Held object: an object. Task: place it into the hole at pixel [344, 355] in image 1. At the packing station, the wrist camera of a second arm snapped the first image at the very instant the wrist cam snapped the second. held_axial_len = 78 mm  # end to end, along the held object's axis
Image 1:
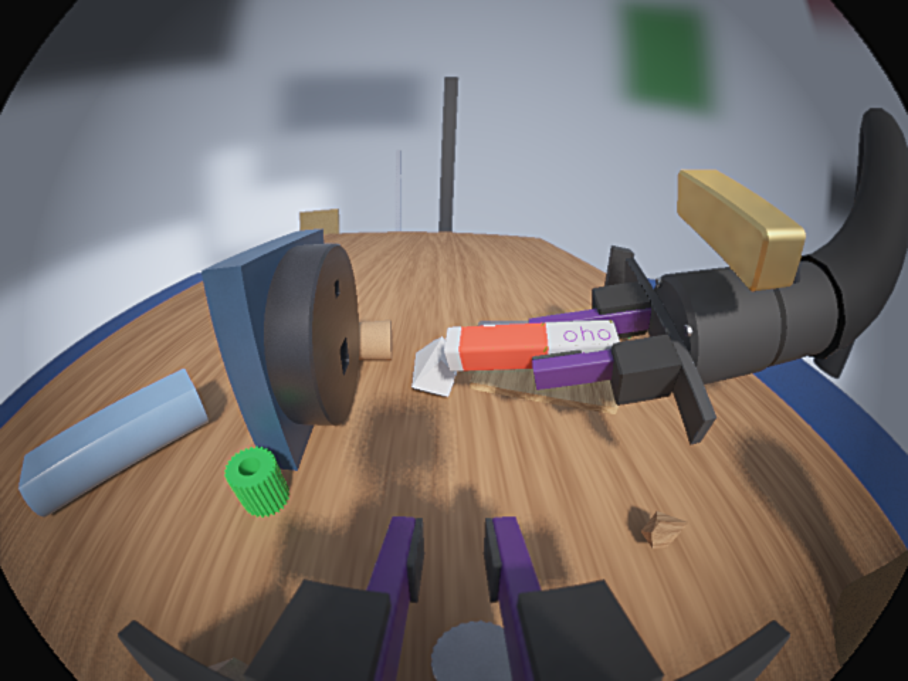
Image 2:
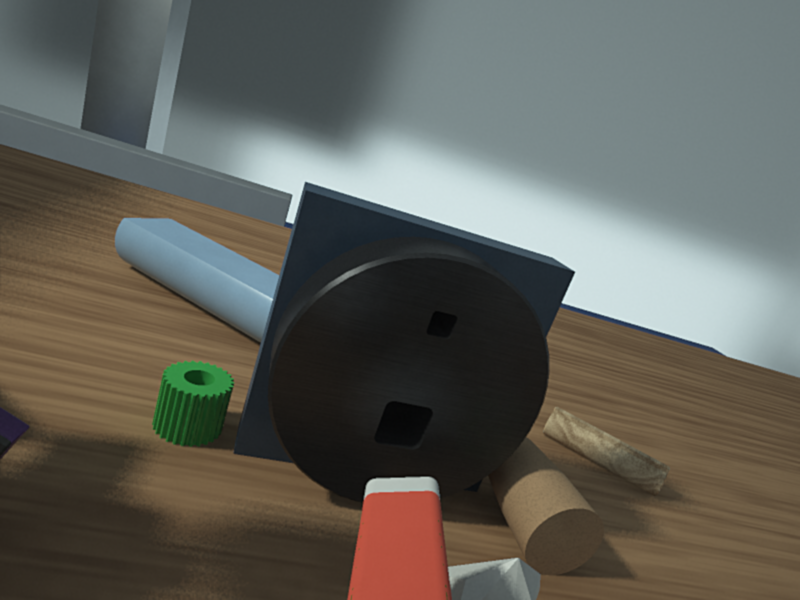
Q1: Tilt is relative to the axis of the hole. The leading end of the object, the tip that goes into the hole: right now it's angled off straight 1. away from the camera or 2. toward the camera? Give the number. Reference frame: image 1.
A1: 1

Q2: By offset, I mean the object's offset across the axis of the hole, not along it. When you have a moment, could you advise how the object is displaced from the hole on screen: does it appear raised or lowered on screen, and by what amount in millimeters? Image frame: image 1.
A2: Raised, 3.1 mm

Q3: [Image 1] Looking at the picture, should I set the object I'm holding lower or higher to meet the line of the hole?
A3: lower

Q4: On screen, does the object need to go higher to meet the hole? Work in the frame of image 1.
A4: No

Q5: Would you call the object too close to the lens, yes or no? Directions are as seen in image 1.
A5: Yes

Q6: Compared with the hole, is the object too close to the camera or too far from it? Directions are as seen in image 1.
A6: Too close
